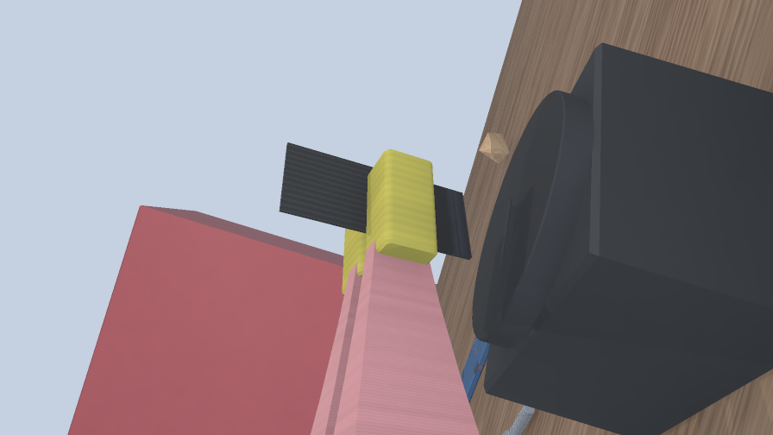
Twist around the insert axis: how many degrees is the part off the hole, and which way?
4°, counterclockwise

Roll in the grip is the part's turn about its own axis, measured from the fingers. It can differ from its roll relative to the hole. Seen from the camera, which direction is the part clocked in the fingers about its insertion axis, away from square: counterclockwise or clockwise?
counterclockwise

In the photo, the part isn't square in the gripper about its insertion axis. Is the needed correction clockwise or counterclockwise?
Clockwise

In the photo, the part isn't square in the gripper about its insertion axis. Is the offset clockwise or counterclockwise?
Counterclockwise

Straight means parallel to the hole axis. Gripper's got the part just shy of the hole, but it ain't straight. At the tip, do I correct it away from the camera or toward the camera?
Toward

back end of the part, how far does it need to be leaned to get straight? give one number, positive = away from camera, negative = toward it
+21°

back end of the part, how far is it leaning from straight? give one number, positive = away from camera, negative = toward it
-21°

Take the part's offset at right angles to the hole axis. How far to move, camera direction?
3.5 mm away from the camera.

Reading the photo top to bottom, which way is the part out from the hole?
Toward the bottom
